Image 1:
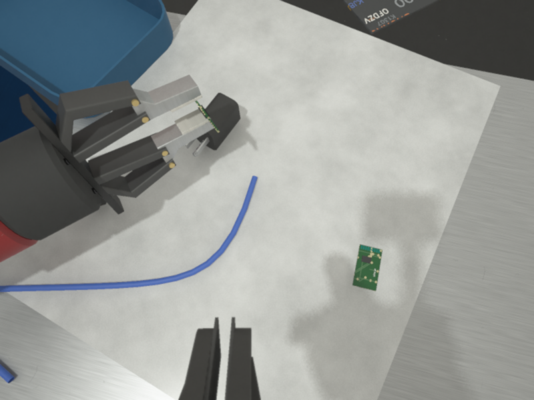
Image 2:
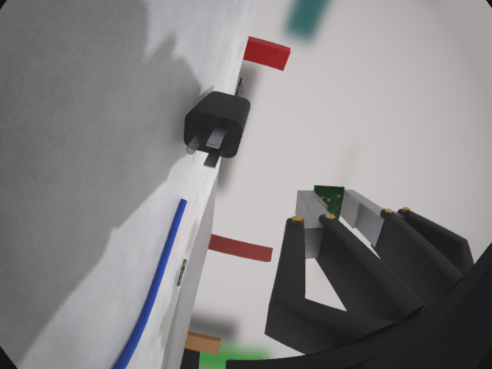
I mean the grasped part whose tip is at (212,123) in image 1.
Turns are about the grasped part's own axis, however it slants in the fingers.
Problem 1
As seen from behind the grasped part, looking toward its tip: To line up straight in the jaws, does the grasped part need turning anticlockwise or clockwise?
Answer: anticlockwise
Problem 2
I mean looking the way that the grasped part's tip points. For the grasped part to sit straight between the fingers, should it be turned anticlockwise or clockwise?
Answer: anticlockwise
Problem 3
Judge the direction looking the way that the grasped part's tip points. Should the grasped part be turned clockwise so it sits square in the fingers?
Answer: no
